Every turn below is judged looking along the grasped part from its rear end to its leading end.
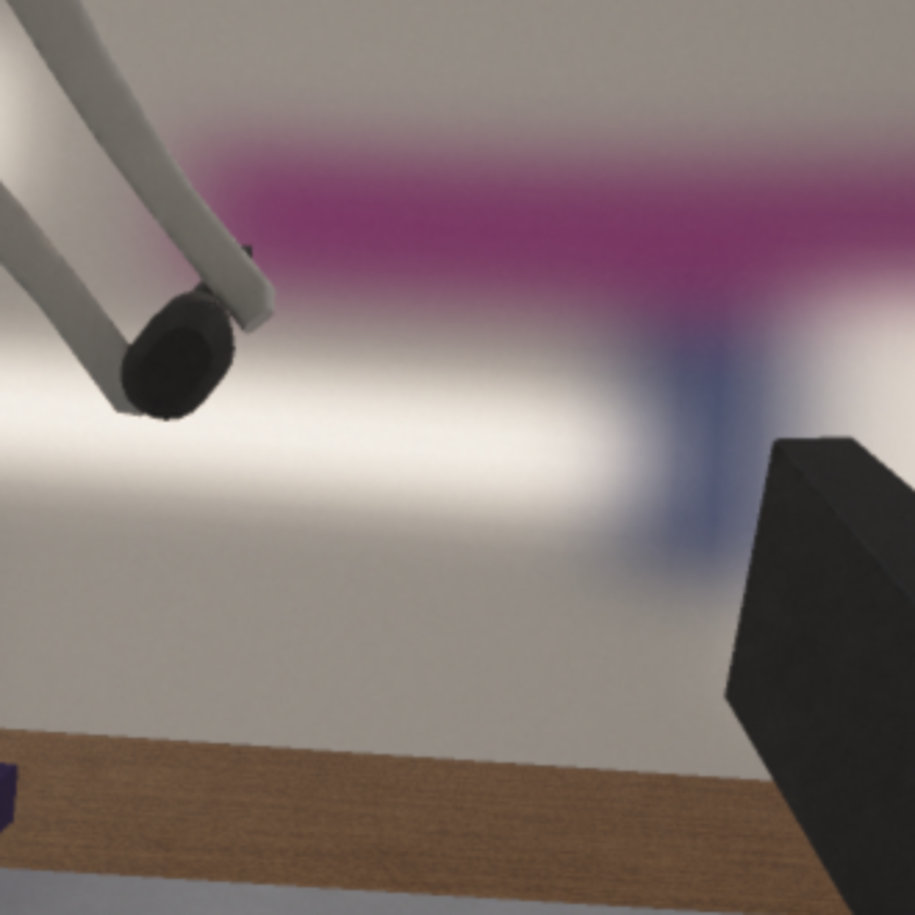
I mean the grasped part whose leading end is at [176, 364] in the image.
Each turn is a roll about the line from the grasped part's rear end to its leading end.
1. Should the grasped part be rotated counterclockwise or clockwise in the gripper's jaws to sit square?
Counterclockwise
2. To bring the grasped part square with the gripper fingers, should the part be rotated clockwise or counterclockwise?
Counterclockwise
